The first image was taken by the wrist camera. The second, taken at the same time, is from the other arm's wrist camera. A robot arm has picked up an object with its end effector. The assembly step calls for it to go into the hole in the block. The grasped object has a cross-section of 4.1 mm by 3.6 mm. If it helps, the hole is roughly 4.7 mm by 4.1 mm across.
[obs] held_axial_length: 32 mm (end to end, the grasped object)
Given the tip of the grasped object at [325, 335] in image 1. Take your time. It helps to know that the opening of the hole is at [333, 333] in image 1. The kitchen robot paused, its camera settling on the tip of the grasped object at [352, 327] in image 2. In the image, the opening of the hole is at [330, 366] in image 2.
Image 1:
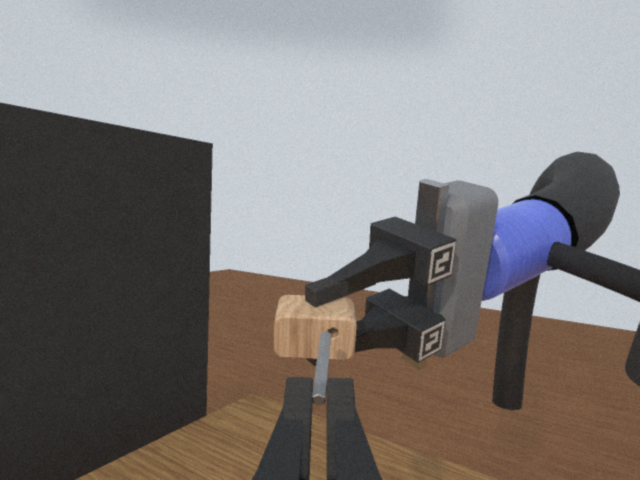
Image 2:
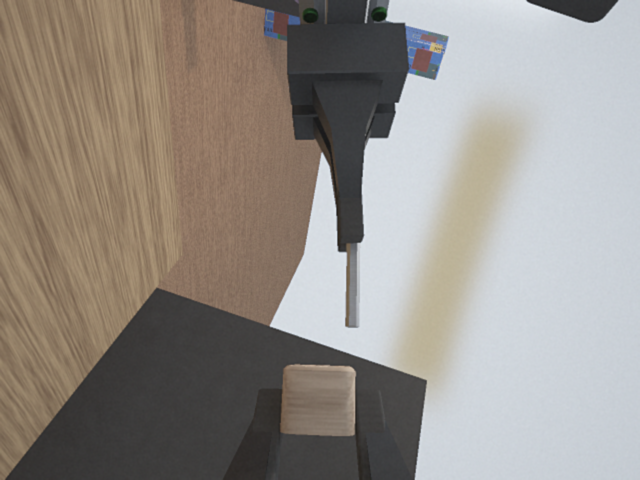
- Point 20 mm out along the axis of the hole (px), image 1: [333, 367]
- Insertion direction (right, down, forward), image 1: [0.01, -0.36, 0.93]
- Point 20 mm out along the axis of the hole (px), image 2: [332, 293]
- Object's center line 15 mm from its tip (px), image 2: [353, 276]
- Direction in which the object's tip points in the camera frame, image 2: [-0.04, 0.95, -0.32]
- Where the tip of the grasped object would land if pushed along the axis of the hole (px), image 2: [351, 367]
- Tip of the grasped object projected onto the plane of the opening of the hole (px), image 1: [325, 319]
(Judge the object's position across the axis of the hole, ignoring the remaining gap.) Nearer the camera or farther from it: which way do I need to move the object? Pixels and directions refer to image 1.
Farther from it.
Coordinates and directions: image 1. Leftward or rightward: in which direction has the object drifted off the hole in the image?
Leftward
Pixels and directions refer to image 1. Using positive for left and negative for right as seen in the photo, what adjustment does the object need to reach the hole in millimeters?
-3 mm
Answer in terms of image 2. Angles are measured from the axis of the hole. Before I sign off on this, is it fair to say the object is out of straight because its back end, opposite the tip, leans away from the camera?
Yes
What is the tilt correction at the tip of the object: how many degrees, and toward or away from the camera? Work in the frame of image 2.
3° away from the camera
